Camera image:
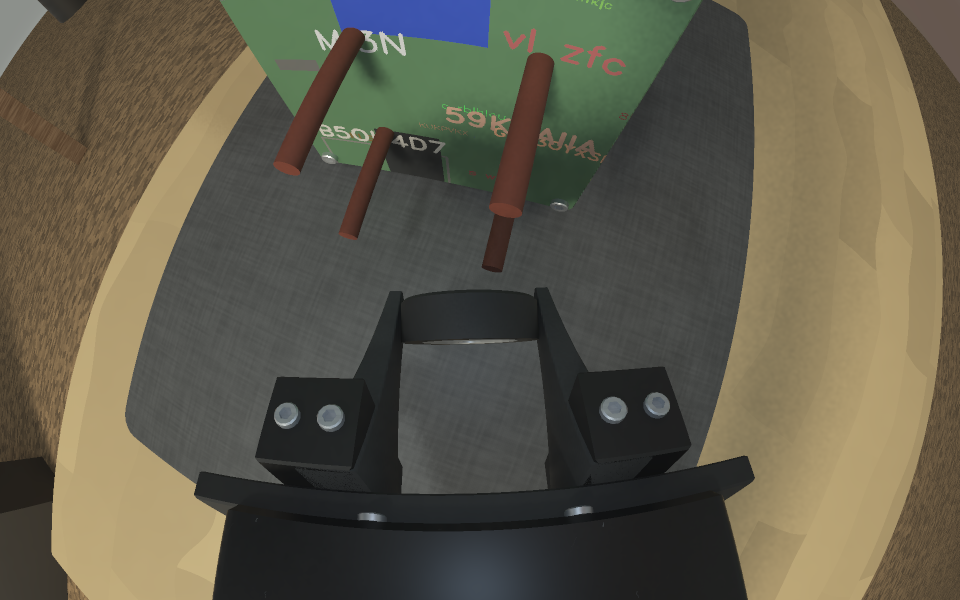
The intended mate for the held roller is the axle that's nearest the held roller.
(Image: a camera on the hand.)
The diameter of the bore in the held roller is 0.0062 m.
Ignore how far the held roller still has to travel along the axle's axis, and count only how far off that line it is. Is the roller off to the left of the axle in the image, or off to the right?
It's off to the left.

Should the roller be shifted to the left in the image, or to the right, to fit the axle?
It should be shifted to the right.

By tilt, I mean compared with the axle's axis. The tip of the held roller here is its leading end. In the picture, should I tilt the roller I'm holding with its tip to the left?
No

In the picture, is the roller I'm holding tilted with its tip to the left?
Yes

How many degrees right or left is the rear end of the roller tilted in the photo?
15° right.

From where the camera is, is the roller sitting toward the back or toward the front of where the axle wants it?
front
